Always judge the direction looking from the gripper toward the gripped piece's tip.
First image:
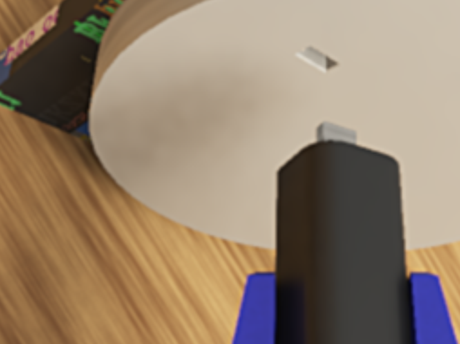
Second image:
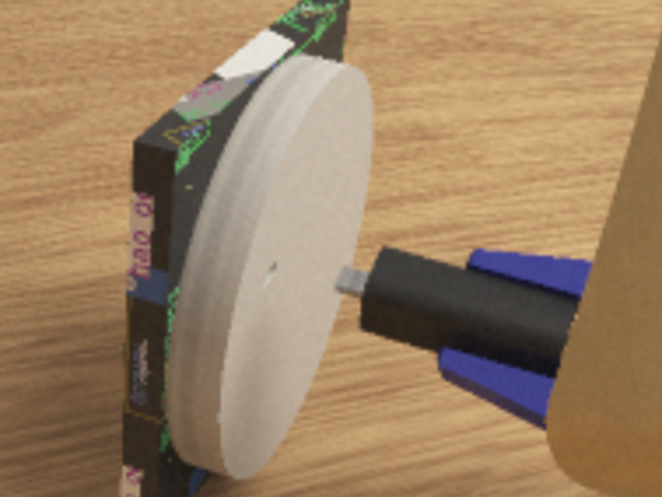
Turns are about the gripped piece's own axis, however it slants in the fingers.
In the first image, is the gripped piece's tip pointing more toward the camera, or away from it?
away

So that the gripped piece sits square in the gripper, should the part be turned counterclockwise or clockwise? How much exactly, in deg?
counterclockwise, 29.1°
